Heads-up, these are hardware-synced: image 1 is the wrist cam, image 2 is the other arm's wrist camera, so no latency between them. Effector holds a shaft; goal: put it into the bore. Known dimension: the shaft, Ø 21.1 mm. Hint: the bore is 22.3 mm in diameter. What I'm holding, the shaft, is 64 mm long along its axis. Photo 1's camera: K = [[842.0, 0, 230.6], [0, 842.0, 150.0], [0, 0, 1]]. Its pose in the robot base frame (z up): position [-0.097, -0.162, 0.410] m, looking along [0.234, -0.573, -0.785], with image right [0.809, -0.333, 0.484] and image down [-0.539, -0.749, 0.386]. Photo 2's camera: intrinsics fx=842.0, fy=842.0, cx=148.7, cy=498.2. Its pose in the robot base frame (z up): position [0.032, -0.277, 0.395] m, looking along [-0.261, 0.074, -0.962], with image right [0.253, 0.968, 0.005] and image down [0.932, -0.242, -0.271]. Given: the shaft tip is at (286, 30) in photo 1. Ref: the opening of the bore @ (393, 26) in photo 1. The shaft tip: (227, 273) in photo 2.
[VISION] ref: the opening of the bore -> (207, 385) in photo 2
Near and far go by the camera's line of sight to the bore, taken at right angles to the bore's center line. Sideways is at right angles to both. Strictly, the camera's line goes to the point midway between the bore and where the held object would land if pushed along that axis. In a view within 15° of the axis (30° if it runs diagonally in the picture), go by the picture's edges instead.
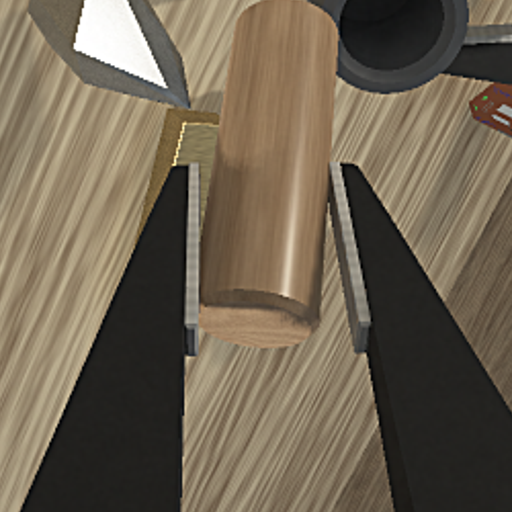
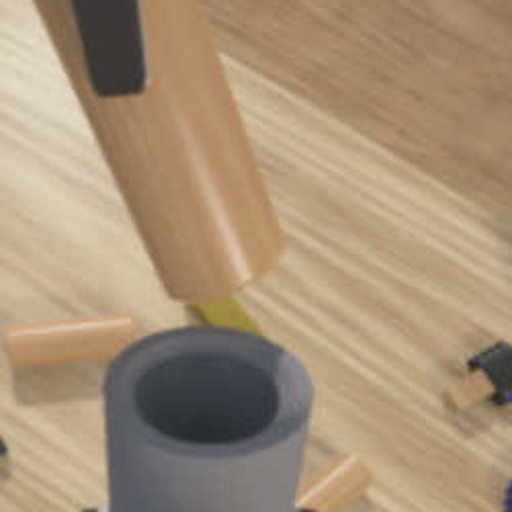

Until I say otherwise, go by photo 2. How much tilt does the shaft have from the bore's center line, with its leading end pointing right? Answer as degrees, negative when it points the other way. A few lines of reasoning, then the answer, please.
Leading end at (227, 273)
20 mm back along its center line: (179, 156)
If it were straight, that would be at (236, 153)
The difference has a component of 57.0 px left
At about 6.69 px/mm, that's 57.0 / 6.69 = 8.5 mm
Its back end leans asin(8.5 / 20) = 25° that way, so its leading end points right
Answer: +25
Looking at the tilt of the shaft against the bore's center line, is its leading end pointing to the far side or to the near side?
near side
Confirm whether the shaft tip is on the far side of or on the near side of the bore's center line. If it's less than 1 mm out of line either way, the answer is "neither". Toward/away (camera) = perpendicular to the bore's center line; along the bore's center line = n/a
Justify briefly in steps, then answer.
Photo 2: leading end at (227, 273), bore at (207, 385)
Photo 1: leading end at (286, 30), bore at (393, 26)
Let g be the gap along the axis, d the offset away from photo 2's camera, and s the offset to the right in photo 2
s ≈ 1.8 mm
In photo 2 it looks 18.4 mm out along the axis: 0.78 g + 0.62 d - 0.01 s = 18.4
In photo 1 it looks -19.3 mm across the axis (right is positive): -0.88 d + 0.47 s = -19.3
Solving: g = 5.4 mm, d = 22.9 mm
Answer: far side
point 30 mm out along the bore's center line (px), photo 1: (424, 88)
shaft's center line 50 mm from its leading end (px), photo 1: (262, 248)
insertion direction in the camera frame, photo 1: [-0.02, -0.50, 0.87]
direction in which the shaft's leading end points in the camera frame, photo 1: [0.12, -0.82, 0.56]
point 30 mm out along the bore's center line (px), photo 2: (219, 195)
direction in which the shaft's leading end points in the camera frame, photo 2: [0.41, 0.75, 0.52]
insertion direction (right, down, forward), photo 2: [0.00, 0.69, 0.72]
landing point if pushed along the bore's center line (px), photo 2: (225, 302)
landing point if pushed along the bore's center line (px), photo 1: (284, 20)
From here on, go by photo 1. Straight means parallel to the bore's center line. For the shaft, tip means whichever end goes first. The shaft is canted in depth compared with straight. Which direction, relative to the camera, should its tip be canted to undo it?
Away from the camera
